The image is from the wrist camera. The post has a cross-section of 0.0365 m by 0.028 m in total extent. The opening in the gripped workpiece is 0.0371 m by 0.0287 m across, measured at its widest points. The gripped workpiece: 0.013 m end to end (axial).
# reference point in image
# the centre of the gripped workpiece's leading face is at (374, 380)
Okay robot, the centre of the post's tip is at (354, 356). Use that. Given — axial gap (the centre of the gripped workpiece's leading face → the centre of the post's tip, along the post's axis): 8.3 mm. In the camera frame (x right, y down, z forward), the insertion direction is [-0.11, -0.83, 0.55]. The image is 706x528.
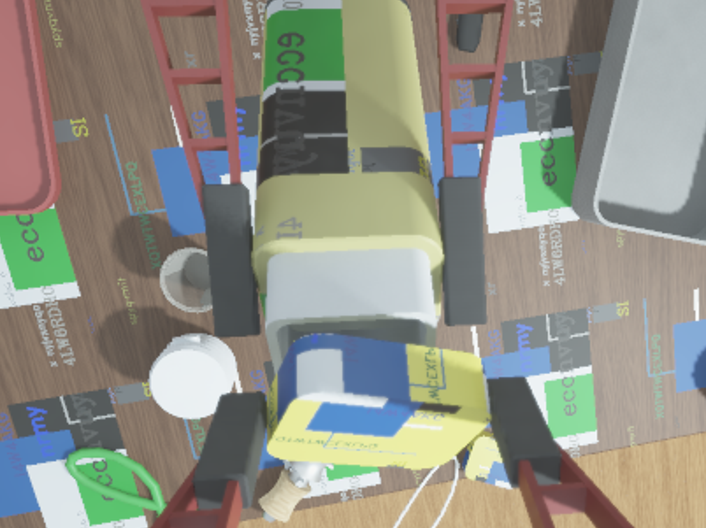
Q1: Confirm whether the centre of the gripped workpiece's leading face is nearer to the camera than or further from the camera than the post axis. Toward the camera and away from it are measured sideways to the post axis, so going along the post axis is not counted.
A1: Nearer

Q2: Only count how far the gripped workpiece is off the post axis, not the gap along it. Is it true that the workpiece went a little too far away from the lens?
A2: No

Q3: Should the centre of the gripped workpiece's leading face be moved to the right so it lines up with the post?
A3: No

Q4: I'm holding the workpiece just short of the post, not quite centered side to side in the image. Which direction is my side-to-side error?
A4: Rightward.

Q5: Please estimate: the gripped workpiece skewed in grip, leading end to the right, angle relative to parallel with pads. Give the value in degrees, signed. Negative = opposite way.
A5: 0

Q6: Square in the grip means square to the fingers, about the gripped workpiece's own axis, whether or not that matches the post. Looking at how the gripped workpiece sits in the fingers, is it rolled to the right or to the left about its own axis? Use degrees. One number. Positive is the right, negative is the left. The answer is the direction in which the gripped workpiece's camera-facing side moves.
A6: 21

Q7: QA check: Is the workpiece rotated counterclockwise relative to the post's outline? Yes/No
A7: No

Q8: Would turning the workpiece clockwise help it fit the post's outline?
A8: No.

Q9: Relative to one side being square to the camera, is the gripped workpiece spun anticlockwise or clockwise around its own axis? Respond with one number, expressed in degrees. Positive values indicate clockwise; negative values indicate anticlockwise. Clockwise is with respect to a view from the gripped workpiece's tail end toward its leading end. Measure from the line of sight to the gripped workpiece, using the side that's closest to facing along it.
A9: 21

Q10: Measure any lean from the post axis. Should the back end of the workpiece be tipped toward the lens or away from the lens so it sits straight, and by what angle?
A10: Toward the lens, 8°

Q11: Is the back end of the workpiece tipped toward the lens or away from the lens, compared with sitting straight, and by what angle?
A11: Away from the lens, 8°

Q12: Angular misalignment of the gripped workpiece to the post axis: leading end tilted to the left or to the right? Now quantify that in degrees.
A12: 0 deg
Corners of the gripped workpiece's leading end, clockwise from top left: (298, 327), (495, 355), (433, 421), (261, 405)
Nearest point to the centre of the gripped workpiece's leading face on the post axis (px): (355, 386)
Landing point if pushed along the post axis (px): (373, 350)
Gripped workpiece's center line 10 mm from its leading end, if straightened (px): (377, 419)
